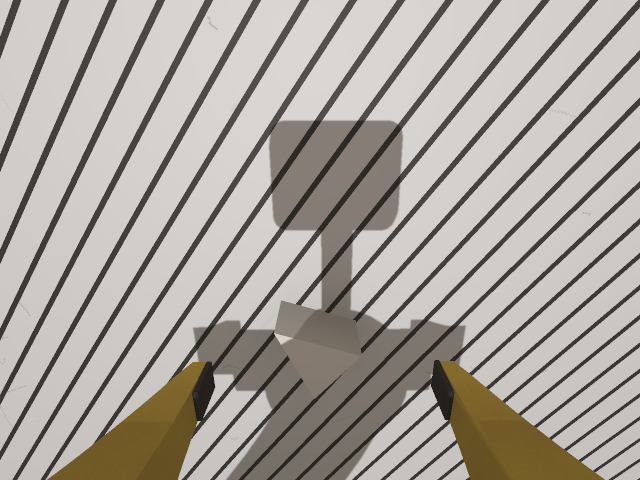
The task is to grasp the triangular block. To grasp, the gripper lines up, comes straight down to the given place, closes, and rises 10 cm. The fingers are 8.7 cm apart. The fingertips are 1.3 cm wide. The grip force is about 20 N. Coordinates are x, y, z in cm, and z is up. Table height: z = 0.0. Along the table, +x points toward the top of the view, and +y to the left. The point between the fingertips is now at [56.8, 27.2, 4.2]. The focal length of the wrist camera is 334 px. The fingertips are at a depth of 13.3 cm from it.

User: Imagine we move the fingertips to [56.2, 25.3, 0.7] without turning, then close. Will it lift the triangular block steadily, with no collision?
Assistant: Yes

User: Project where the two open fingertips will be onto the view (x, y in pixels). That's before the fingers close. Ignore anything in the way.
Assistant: [274, 332] and [447, 331]

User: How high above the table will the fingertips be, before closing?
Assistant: 0.7 cm

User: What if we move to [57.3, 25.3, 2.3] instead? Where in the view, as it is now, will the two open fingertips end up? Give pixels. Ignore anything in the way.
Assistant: [268, 333] and [463, 332]

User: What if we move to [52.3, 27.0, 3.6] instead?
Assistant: [233, 442] and [422, 441]

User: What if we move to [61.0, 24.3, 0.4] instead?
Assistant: [292, 240] and [481, 239]

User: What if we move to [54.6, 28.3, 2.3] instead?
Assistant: [207, 382] and [391, 381]

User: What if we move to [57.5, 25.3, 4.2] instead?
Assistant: [261, 359] and [483, 358]

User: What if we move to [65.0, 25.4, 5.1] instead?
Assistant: [237, 169] and [538, 166]

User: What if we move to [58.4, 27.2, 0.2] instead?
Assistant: [236, 289] and [411, 288]
